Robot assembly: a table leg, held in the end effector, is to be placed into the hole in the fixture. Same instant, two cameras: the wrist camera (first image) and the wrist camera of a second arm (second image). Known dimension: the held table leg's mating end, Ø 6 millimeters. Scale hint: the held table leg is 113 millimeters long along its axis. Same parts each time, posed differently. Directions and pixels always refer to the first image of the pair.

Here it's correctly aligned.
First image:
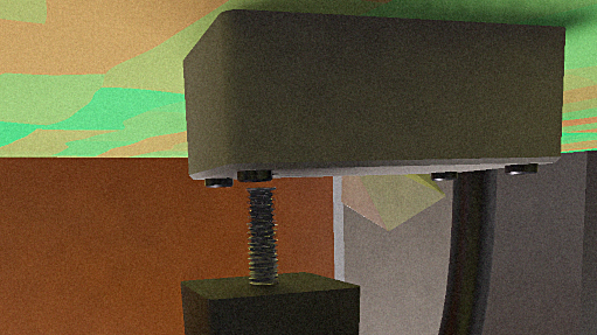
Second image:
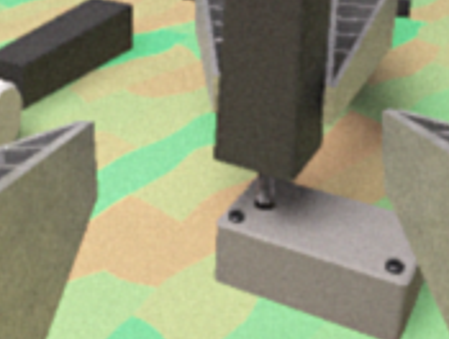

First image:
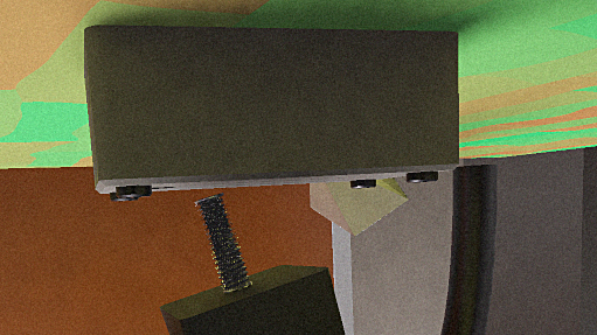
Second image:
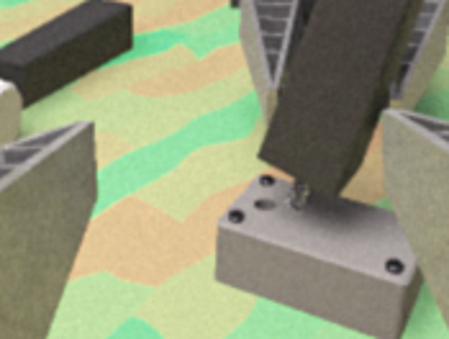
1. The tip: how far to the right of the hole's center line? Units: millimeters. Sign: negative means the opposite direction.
+10
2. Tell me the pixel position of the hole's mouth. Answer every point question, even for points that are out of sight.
[155, 188]

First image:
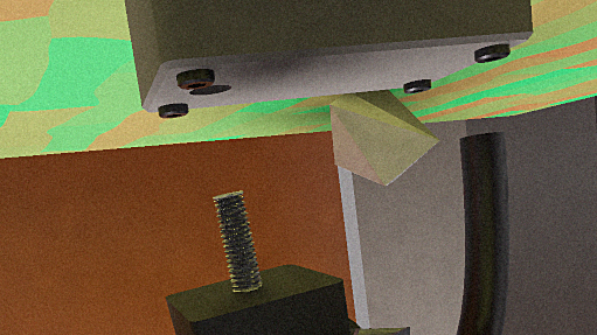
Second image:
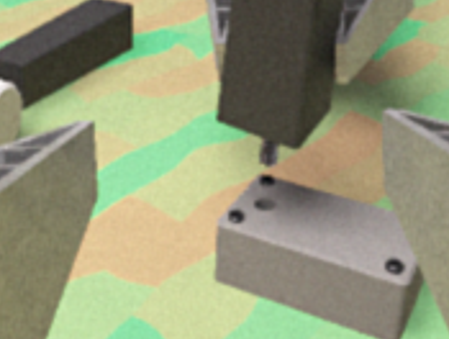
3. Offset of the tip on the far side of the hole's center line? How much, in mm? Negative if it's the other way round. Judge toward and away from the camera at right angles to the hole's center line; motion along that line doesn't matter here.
+3
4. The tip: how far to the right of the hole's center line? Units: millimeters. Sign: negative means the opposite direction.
0
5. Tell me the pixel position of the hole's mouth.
[210, 90]
